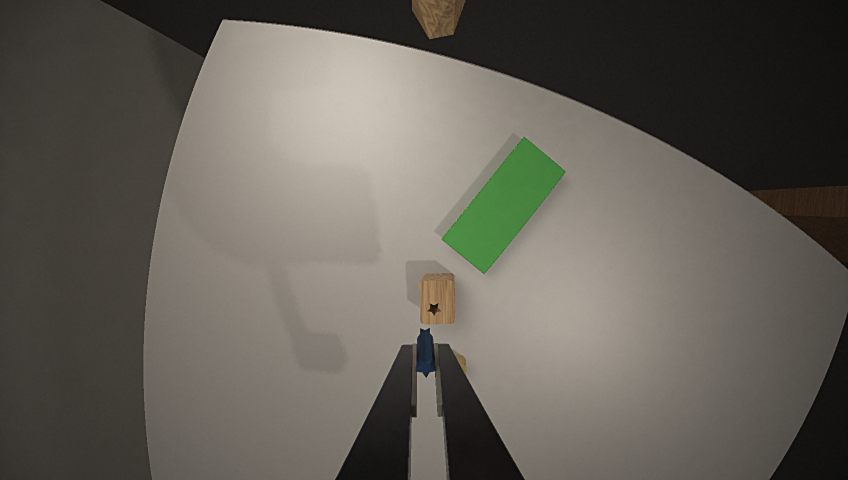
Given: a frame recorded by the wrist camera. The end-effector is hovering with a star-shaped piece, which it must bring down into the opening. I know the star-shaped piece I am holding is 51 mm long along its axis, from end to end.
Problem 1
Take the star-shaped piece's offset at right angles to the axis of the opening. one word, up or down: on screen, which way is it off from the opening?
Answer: up
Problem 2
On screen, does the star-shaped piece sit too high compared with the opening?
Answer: Yes
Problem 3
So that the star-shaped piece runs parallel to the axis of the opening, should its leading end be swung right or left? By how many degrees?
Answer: right, 5 degrees
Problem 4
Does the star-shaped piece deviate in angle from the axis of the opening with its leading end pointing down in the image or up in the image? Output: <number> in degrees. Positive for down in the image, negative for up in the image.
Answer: +4
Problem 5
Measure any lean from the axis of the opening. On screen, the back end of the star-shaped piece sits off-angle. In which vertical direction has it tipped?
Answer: Up
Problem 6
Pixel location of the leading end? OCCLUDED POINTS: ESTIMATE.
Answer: (425, 334)
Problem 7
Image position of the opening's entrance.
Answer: (434, 309)
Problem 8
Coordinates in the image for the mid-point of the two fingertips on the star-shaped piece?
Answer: (425, 349)
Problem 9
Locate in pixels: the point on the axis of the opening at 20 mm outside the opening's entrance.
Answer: (432, 317)
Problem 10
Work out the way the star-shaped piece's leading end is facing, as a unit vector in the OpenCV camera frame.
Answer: [0.00, 0.00, 1.00]
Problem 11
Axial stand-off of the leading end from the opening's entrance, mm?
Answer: Can't tell exactly at this size: about 66 to 92 mm. A closer look would settle it.
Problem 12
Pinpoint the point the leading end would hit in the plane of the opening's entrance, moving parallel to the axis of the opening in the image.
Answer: (433, 301)
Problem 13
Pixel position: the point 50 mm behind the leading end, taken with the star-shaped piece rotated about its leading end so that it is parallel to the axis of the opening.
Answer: (413, 376)
